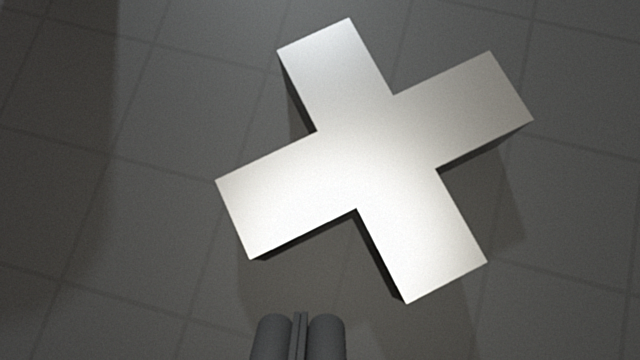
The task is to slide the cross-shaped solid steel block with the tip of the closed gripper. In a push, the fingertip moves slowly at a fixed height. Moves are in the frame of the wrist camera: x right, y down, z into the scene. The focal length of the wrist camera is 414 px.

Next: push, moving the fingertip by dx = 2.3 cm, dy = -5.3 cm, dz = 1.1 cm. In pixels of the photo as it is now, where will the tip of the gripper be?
(362, 186)

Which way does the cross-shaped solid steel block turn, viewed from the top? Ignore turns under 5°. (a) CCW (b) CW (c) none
c
